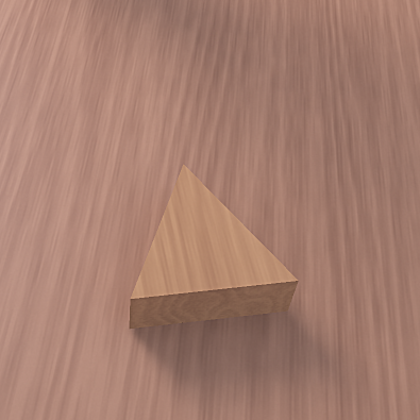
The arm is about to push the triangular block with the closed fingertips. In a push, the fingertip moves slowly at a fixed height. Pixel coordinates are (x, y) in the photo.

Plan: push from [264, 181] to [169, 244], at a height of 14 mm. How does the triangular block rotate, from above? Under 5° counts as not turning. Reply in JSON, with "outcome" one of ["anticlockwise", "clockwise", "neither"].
{"outcome": "anticlockwise"}
